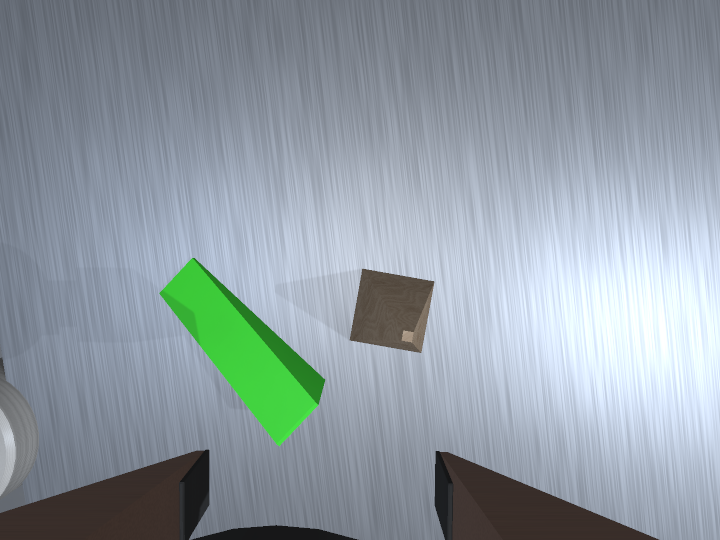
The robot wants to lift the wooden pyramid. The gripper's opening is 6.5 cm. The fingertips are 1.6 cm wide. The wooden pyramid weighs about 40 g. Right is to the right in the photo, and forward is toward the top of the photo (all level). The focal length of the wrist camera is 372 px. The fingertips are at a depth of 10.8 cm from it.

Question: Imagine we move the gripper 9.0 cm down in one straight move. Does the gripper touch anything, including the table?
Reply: No

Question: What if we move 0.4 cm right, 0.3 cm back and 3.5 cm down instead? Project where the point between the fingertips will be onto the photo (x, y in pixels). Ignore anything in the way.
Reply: [342, 431]

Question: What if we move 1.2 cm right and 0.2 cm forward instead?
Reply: [365, 471]

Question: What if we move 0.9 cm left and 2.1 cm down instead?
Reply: [302, 441]

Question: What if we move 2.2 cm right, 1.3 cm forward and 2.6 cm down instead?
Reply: [391, 398]

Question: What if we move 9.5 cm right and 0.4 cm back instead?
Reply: [651, 490]

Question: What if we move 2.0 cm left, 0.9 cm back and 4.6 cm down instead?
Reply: [286, 432]

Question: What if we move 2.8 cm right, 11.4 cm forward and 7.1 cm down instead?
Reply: [397, 148]
